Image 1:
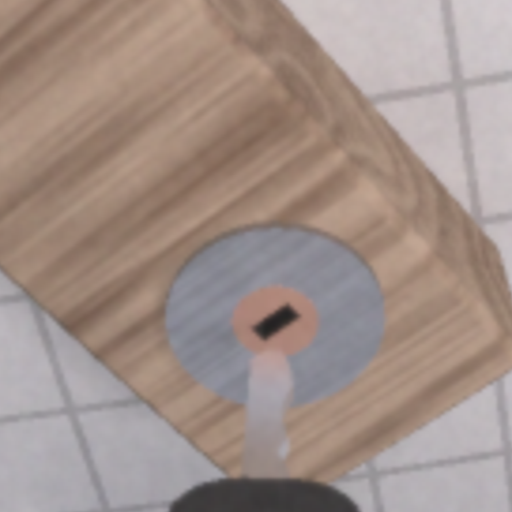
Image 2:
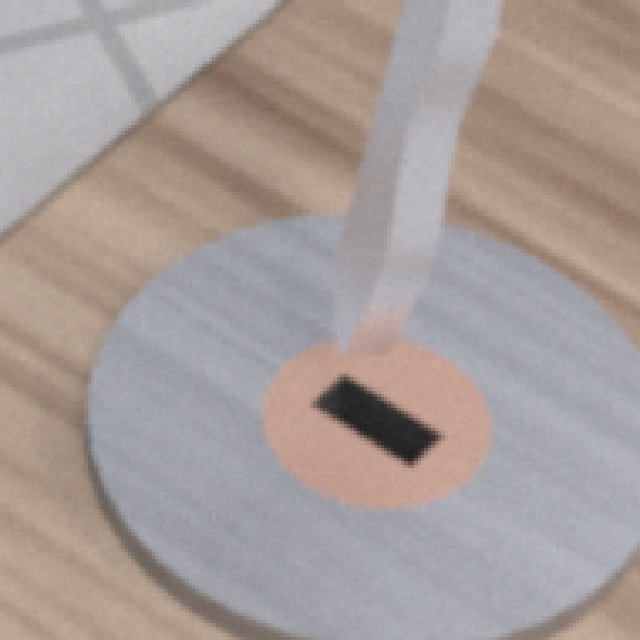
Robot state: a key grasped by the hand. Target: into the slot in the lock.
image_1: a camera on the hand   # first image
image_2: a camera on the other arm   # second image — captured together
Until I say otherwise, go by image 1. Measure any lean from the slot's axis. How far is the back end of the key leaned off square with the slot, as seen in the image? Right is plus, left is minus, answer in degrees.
-2°
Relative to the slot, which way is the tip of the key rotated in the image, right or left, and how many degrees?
Right, 2 degrees
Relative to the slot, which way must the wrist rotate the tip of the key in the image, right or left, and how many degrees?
Left, 2 degrees
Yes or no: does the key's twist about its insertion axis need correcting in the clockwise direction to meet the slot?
No
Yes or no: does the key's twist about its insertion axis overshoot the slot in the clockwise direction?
Yes
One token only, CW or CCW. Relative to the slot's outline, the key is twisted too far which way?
CW
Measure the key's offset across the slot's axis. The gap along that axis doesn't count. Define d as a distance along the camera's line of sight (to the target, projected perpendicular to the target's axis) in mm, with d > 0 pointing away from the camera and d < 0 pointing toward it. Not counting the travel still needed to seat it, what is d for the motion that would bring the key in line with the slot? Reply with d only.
-1.6
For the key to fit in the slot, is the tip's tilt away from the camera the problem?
Yes
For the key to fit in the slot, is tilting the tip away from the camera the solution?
No
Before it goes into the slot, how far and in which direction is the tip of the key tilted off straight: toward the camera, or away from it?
5° away from the camera
